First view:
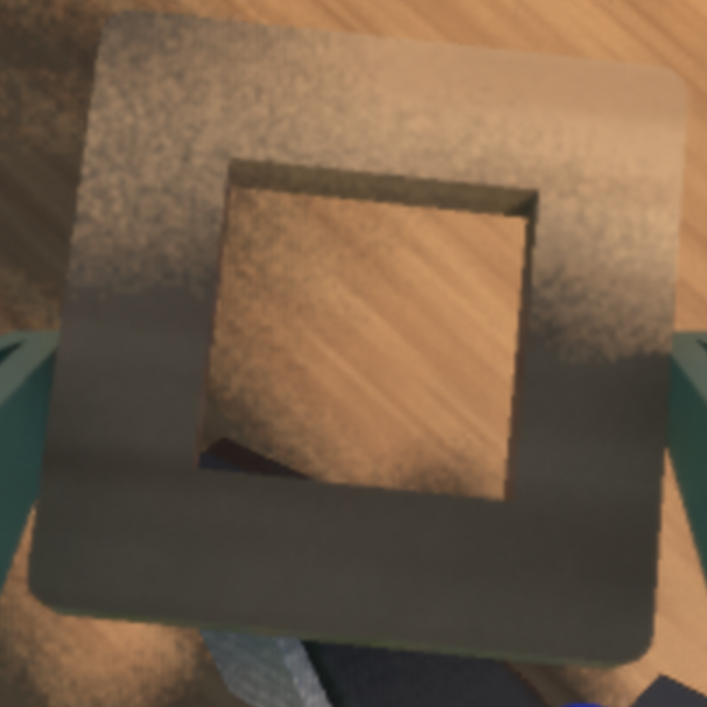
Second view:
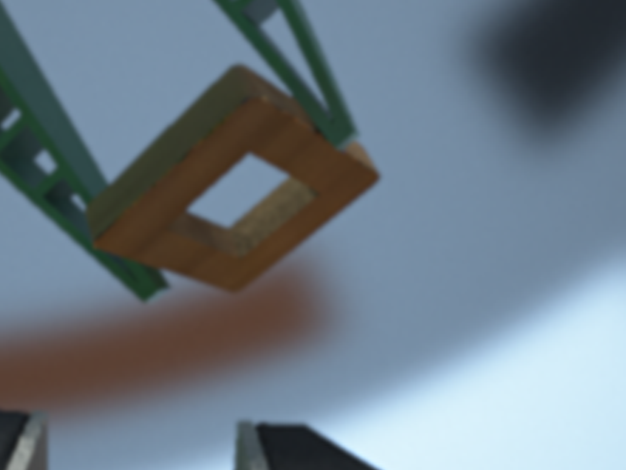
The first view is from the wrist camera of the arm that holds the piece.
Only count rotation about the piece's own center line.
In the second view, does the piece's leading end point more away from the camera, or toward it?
Toward

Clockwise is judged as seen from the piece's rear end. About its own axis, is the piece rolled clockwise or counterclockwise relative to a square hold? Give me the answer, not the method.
Clockwise

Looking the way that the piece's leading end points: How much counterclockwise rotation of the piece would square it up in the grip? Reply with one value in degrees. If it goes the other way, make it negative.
+5
